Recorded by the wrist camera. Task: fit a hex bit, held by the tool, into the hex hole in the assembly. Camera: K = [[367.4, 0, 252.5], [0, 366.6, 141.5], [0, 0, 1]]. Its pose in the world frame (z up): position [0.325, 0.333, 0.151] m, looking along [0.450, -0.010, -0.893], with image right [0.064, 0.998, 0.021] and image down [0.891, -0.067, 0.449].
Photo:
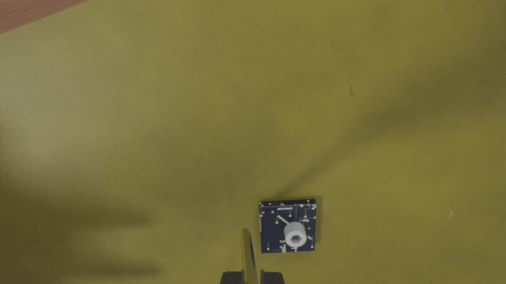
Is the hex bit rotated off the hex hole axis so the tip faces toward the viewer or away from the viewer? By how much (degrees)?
23° away
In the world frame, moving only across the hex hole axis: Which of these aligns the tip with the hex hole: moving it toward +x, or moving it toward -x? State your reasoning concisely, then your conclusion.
Move to the right ≈ 24.2 mm, along [-0.03, 1.00, 0.00]
Move away from the viewer ≈ 8.9 mm, along [1.00, 0.03, 0.00]
x: 24.2 × -0.03 + 8.9 × 1.0 = 8.2 mm
Final answer: +x
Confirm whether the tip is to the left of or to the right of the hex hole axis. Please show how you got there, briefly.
Tip at [245, 232], hex hole at [296, 239]
Gap along the axis ≈ 2.2 mm
Pushed straight in, it lands at [245, 229]
Its miss has a component of 49.8 px to the left
Scale that way ≈ 2.06 px/mm
Offset = 49.8 / 2.06 = 24.2 mm
Final answer: Left
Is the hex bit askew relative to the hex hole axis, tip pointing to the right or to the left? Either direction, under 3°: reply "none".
Left
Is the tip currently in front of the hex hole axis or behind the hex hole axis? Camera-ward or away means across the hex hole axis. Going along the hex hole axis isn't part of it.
In front
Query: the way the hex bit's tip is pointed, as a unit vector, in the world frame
[0.39, -0.06, -0.92]
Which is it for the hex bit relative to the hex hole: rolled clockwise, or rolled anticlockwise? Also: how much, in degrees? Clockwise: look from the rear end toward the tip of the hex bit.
Can't tell exactly from this view: somewhere between 19° clockwise and 11° anticlockwise. I'd look again from closer, or from another side.
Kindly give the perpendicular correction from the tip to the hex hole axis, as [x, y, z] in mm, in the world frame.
[8.1, 24.5, 0.0]
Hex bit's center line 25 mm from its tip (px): [247, 252]
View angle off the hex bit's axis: 18°
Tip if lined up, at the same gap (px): [296, 242]
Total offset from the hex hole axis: 25.8 mm
